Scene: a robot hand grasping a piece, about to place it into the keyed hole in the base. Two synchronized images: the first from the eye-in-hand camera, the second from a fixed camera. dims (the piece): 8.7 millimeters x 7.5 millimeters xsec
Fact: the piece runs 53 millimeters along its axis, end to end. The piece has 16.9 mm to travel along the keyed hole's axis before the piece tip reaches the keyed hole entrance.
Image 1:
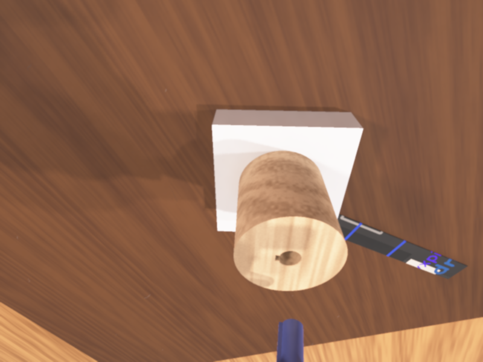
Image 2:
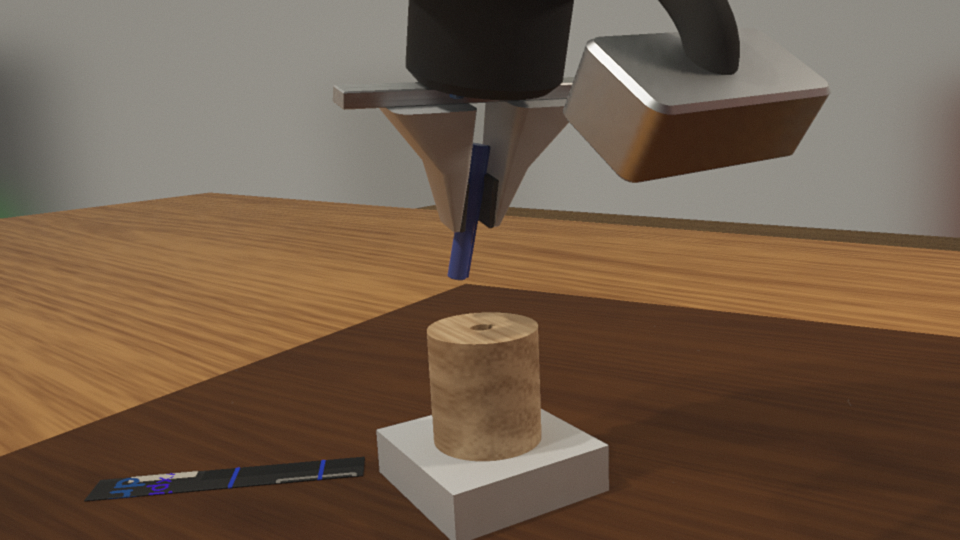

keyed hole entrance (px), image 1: (289, 258)
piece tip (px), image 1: (292, 325)
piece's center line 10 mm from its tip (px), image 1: (292, 351)
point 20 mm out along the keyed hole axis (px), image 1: (296, 309)
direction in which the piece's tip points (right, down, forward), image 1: [0.19, -0.42, 0.89]
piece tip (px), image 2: (456, 277)
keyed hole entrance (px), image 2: (481, 327)
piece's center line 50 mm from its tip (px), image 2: (477, 152)
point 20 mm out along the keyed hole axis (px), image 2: (478, 276)
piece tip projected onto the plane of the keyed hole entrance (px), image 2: (458, 318)
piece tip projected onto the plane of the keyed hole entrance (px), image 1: (287, 284)
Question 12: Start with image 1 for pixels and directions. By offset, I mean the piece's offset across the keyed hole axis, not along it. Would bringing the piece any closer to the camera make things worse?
No
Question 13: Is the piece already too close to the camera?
No
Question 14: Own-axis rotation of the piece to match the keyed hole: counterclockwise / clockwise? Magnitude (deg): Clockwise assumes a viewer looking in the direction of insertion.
0°
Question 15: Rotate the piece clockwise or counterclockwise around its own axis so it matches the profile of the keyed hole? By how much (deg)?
0°
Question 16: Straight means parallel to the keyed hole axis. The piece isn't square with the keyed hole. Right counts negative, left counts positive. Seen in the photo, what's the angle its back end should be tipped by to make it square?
-7°
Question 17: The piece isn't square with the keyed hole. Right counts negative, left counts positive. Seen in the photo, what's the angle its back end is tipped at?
7°
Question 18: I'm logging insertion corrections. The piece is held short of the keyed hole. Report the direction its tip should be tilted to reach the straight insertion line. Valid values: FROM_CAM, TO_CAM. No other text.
TO_CAM
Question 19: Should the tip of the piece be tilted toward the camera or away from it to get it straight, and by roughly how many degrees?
Toward the camera, 11°
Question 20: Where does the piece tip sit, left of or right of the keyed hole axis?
left
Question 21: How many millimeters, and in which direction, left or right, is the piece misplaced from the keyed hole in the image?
2.0 mm, left
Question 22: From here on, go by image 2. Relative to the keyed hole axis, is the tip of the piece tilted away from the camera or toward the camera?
away
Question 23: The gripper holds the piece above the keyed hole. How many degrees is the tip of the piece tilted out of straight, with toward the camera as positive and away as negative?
-4°
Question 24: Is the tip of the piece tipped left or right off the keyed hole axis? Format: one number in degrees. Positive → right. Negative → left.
-12
